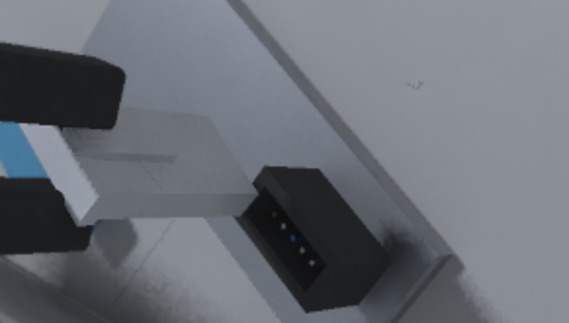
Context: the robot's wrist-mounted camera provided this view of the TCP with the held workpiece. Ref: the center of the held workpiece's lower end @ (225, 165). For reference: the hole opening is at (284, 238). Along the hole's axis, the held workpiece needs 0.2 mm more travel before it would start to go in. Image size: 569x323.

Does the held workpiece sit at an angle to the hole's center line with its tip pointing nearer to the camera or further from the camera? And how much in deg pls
0°
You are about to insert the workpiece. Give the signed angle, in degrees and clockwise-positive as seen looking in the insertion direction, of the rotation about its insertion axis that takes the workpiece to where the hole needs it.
-6°
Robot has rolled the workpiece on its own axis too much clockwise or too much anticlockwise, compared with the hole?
clockwise
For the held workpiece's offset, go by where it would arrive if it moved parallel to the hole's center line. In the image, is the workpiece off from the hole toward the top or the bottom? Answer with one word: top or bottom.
top
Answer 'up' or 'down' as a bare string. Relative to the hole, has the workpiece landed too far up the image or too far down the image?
up
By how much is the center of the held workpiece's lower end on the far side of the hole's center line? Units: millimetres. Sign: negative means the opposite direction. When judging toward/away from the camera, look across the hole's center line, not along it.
11.5
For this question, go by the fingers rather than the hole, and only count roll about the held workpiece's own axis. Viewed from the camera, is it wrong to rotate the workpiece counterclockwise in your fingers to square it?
No
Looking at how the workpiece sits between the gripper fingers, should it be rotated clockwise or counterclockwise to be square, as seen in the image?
Counterclockwise
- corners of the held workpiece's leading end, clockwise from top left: (209, 115), (260, 194), (241, 216), (192, 138)
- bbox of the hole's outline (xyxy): [245, 185, 326, 292]
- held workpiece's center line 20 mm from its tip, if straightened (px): (93, 158)
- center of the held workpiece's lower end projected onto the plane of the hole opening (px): (226, 165)
